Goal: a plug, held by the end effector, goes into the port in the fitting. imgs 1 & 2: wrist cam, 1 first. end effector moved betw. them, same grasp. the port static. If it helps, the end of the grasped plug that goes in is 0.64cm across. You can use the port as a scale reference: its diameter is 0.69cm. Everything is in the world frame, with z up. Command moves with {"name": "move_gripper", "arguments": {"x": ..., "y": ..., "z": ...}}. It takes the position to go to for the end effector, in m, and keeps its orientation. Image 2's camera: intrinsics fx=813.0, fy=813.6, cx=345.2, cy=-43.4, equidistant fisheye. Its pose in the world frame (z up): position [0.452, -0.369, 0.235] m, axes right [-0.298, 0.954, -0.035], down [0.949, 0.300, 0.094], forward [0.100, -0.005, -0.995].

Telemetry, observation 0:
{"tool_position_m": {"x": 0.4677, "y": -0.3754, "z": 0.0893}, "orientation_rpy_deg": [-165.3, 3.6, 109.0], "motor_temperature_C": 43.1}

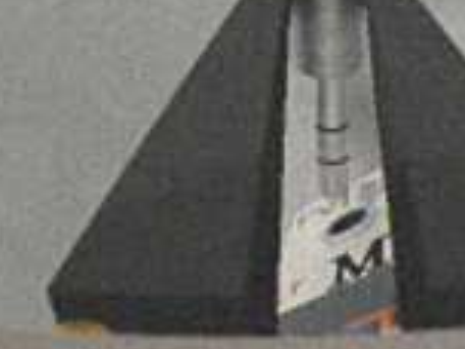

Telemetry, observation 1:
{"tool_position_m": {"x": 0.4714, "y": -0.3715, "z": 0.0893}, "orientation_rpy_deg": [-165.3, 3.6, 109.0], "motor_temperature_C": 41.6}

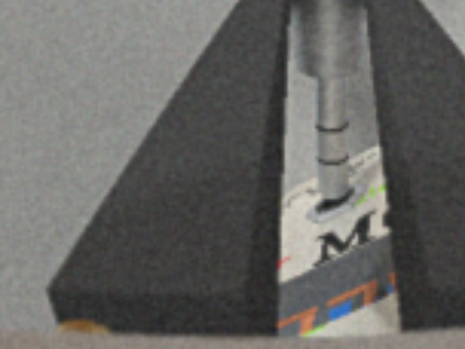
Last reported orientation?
[-165.3, 3.6, 109.0]
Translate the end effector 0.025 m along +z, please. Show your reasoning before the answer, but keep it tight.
Now at {"x": 0.4714, "y": -0.3715, "z": 0.0893}
Move by {"x": 0.0000, "y": 0.0000, "z": 0.0250}
x: 0.4714 + 0.0000 = 0.4714
y: -0.3715 + 0.0000 = -0.3715
z: 0.0893 + 0.0250 = 0.1143
=> {"name": "move_gripper", "arguments": {"x": 0.4714, "y": -0.3715, "z": 0.1143}}
